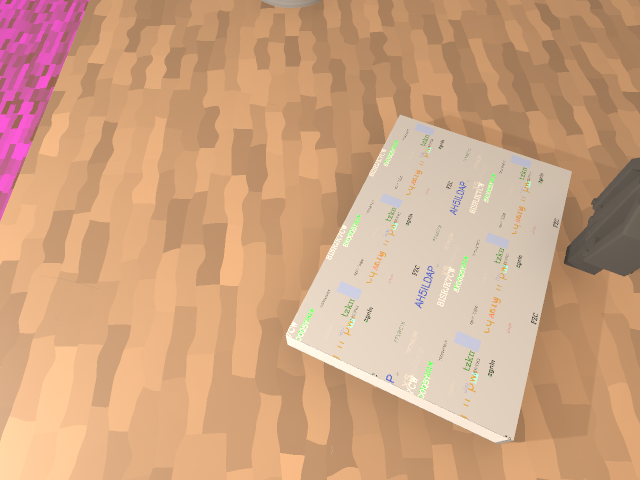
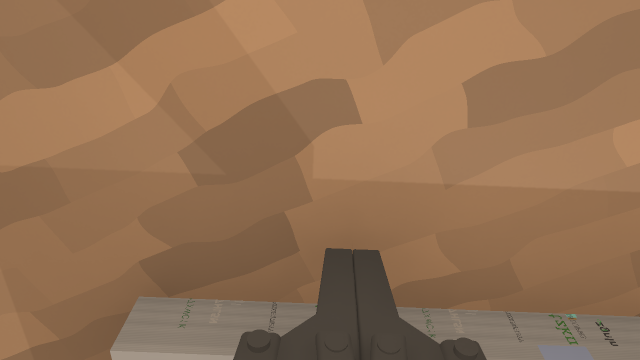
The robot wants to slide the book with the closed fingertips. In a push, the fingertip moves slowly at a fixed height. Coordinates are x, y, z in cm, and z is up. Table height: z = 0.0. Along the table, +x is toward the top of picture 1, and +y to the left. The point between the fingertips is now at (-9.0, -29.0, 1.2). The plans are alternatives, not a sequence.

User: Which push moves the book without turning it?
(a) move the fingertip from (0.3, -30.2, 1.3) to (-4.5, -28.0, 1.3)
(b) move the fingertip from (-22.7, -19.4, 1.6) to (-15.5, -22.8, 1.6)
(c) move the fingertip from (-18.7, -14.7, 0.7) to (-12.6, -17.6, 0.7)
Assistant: (c)

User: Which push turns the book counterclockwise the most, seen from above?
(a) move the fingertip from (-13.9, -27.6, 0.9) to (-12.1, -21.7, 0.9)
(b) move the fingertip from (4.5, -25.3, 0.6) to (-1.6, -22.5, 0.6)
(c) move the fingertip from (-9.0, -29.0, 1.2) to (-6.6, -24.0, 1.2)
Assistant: (c)

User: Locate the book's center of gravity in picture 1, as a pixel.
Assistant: (440, 251)

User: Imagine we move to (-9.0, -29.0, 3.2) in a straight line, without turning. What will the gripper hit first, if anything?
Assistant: Nothing

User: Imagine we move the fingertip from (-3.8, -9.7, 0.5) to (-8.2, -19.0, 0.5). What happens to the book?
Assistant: It slides along with almost no turn.

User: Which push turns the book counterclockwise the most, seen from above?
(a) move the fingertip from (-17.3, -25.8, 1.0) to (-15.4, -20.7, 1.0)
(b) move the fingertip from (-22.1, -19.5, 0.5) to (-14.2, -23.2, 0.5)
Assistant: (b)

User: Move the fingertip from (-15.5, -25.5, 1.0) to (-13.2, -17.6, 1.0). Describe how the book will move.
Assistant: It slides, and turns clockwise by about 30° (seen from above).

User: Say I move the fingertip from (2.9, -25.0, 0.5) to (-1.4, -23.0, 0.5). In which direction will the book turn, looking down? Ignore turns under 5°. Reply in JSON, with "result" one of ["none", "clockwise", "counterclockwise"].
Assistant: {"result": "none"}

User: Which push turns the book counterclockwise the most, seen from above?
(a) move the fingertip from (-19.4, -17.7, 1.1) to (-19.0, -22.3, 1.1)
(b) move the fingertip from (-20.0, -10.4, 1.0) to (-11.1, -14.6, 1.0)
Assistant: (a)

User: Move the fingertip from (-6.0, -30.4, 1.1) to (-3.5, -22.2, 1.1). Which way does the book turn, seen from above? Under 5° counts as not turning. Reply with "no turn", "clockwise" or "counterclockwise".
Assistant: counterclockwise

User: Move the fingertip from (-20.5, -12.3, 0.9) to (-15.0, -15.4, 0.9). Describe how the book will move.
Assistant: It slides along with almost no turn.

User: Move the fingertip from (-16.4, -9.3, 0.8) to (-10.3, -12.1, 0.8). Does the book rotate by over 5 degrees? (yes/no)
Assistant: yes

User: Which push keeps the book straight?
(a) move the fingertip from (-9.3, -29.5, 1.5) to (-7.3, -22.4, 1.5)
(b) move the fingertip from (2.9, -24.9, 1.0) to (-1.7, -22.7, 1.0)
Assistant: (b)
